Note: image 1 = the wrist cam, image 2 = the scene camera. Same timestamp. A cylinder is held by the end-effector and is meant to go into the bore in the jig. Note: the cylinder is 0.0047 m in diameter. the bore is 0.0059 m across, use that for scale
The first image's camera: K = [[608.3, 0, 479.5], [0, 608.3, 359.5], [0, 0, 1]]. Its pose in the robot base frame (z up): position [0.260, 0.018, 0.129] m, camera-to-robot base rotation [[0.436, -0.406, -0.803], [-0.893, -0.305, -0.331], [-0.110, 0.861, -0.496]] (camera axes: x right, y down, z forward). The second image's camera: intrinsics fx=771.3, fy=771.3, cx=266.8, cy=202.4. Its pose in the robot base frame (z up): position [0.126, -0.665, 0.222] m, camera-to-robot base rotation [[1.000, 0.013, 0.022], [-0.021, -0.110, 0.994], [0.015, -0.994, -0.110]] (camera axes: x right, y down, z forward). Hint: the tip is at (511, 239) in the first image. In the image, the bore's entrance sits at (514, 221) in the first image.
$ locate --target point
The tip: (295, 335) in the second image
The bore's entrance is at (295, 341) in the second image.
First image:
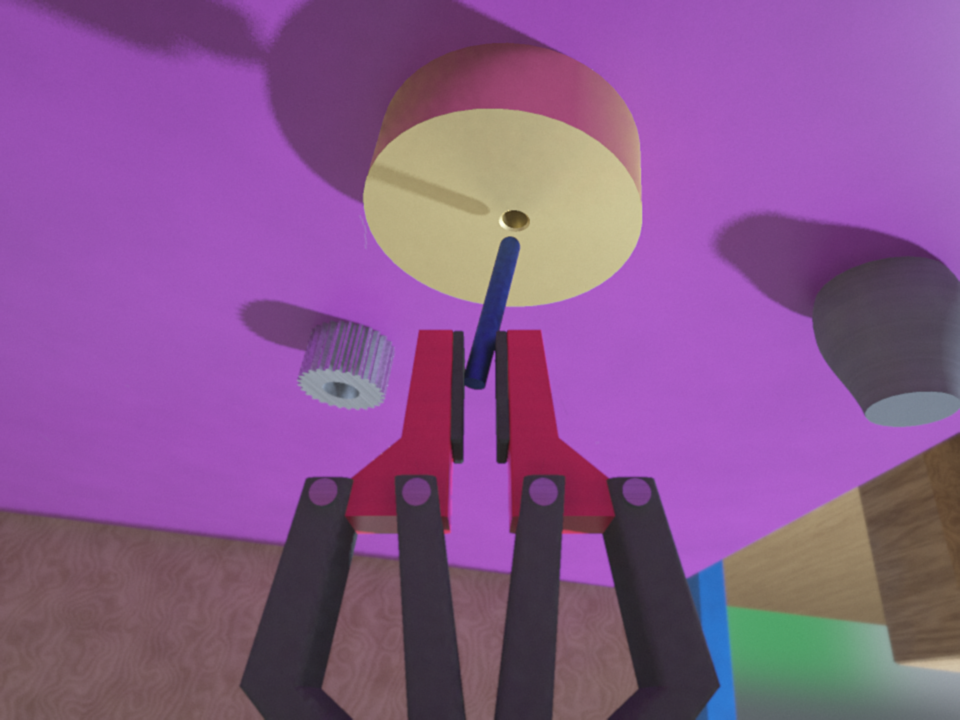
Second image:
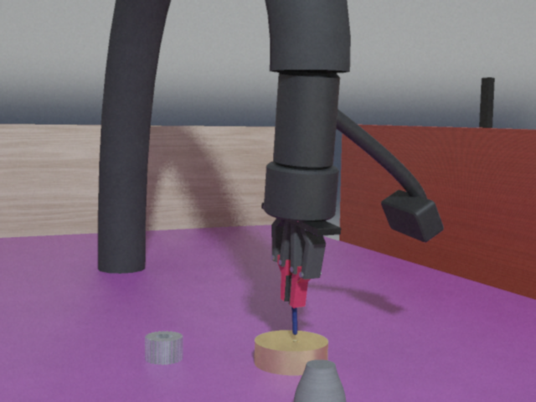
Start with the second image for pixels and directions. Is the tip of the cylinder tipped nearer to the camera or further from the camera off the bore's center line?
Nearer

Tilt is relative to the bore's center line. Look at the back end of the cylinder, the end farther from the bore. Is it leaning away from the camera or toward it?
Away

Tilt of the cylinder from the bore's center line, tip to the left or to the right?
Right
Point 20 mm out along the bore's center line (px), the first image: (506, 292)
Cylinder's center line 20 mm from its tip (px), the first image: (492, 311)
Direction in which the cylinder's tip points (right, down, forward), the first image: [0.22, -0.84, 0.49]
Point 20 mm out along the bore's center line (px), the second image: (295, 318)
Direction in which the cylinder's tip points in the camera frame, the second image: [0.03, 1.00, 0.01]
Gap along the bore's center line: 5.1 mm
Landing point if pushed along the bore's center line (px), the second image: (295, 341)
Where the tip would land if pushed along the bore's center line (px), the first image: (513, 221)
